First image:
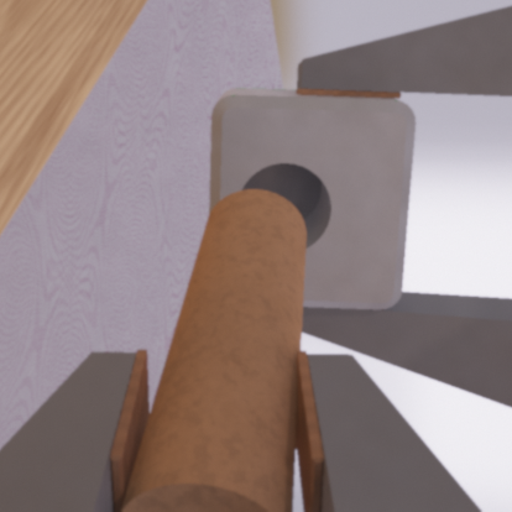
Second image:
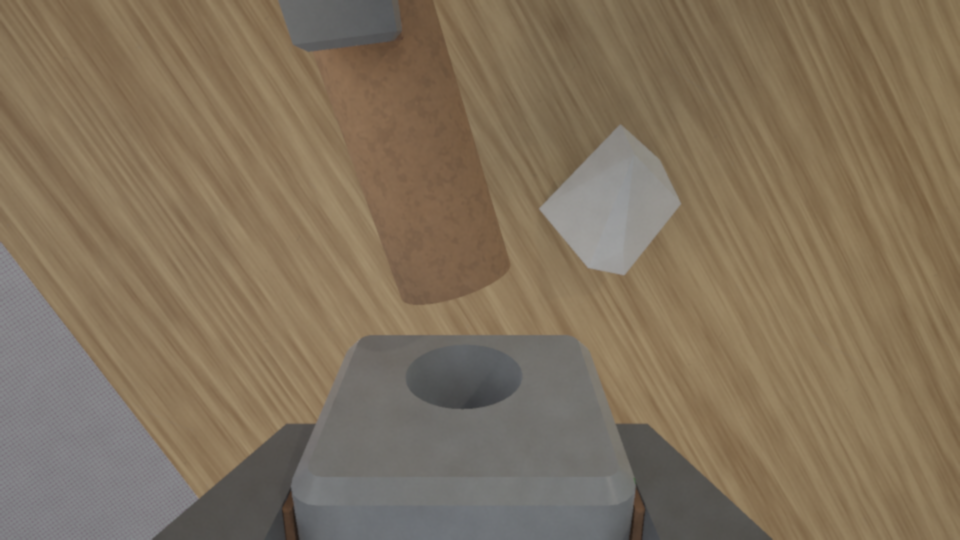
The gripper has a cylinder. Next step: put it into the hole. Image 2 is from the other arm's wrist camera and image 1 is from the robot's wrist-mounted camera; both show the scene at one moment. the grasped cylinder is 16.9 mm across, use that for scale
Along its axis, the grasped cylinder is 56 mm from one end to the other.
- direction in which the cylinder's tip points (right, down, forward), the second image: [0.28, 0.91, 0.29]
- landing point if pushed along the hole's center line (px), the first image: x=255, y=214
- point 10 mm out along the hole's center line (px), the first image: x=286, y=223
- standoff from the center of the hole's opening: 12.9 mm
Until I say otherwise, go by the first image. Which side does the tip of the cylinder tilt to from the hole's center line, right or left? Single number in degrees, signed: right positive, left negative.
5
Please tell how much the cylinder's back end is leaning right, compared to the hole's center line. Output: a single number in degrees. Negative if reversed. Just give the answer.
-5
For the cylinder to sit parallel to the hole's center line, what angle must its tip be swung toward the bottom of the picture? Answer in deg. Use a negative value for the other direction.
16
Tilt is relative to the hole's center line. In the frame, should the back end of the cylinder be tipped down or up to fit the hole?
up
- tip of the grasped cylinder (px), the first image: x=255, y=233
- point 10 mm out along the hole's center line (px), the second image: x=463, y=313
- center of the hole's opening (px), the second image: x=464, y=373
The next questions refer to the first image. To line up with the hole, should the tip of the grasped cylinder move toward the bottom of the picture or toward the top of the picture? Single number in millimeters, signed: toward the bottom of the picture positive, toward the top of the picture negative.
-1.1
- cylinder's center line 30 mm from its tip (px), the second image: x=388, y=73
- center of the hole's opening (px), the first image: x=284, y=209
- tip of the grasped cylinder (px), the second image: x=455, y=279
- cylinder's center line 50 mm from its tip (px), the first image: x=211, y=489
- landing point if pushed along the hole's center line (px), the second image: x=456, y=355
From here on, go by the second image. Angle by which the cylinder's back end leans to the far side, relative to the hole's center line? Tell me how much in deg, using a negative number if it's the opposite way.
6
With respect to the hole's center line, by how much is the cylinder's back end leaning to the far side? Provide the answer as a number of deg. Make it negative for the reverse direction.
6
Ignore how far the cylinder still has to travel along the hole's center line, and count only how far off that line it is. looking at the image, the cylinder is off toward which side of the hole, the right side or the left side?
the left side
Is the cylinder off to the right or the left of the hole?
It's off to the left.
